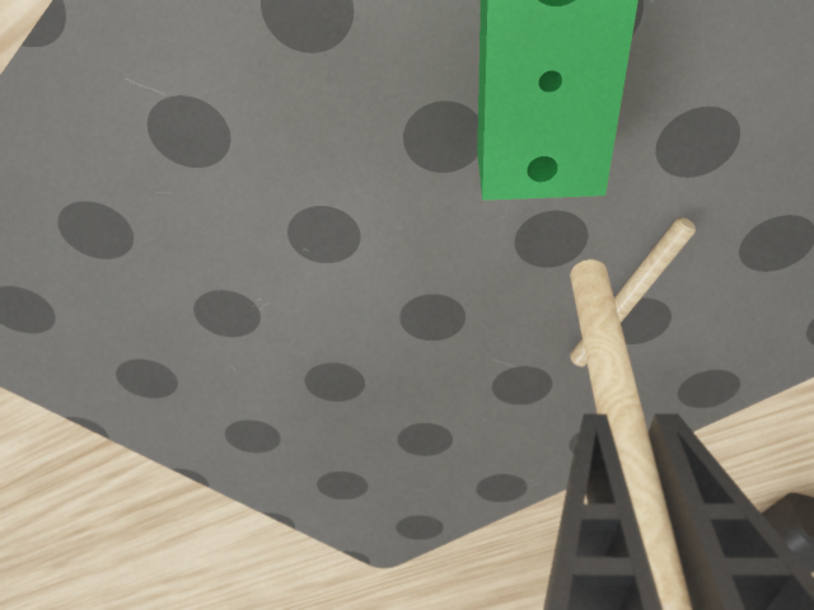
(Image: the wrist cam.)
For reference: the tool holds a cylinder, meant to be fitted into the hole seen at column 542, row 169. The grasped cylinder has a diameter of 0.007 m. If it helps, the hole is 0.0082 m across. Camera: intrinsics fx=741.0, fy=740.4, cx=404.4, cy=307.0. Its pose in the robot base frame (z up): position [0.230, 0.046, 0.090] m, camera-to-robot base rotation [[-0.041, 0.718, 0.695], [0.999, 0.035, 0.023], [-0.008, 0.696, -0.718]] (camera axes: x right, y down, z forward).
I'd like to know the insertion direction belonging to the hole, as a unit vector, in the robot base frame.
[0.00, 0.00, -1.00]
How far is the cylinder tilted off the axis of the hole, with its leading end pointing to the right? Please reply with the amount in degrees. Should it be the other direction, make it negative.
1
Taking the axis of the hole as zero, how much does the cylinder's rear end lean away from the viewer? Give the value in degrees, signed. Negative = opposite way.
-1
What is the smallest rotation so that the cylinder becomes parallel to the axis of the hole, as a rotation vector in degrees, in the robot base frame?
[-1, 0, 0]
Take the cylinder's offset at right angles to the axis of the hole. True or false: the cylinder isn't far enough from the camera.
True
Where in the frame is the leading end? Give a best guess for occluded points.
[587, 270]
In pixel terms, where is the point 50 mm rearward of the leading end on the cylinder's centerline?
[637, 490]
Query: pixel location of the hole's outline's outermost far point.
[545, 181]
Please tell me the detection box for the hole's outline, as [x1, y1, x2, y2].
[527, 156, 557, 182]
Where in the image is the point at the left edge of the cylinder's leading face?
[575, 273]
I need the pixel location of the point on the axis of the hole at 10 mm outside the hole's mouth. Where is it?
[547, 191]
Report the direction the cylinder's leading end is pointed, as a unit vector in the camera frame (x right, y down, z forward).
[0.03, -0.69, 0.72]
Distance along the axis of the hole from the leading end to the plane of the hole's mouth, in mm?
57.8 mm
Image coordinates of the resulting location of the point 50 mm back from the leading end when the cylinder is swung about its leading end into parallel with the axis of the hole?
[644, 492]
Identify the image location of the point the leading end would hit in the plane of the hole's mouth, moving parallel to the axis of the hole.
[549, 119]
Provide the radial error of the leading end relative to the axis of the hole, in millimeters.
14.8 mm
